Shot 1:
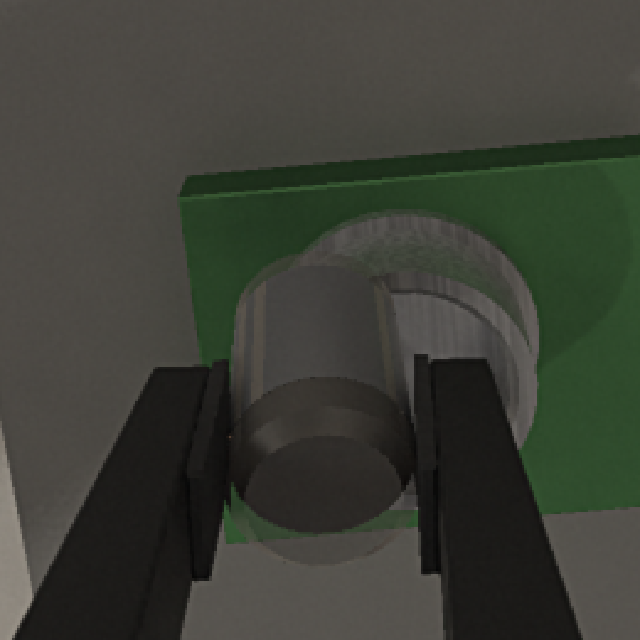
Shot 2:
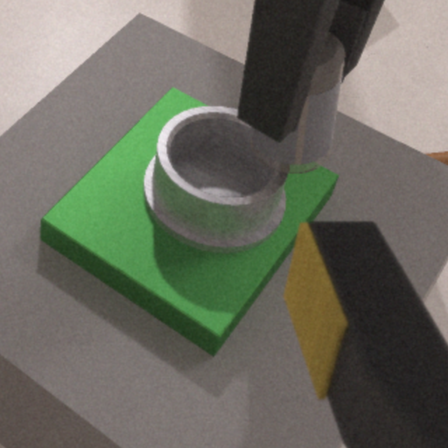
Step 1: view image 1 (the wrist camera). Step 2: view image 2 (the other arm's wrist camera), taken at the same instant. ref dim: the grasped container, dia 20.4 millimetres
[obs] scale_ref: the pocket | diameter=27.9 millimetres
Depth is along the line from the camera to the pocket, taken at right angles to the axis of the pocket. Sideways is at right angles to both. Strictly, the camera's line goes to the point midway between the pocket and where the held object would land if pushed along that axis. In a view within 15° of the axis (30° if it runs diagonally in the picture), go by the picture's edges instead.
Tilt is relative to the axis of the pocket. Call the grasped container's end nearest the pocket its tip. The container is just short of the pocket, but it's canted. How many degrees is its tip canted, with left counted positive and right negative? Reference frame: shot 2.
-7°

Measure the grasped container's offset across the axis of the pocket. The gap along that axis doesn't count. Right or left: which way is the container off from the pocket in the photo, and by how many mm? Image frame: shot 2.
Right, 16.2 mm
